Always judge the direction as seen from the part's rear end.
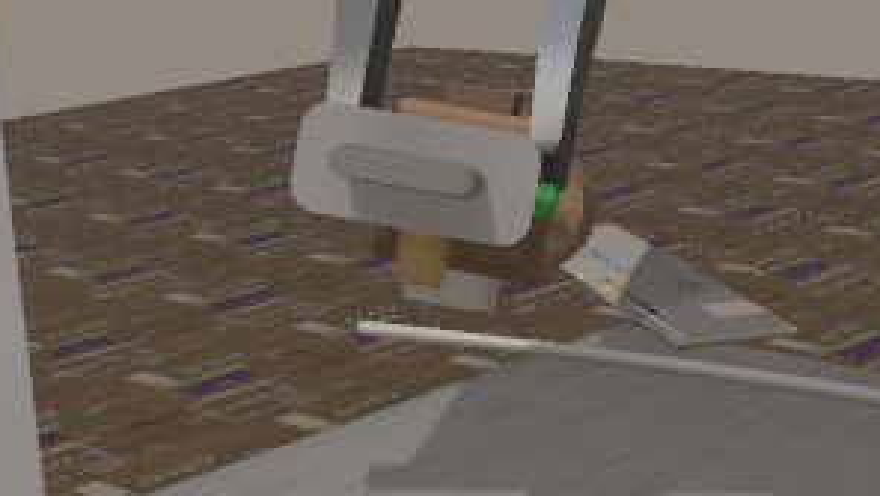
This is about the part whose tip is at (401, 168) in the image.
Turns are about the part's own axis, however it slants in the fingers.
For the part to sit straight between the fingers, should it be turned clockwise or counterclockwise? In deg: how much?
clockwise, 11°
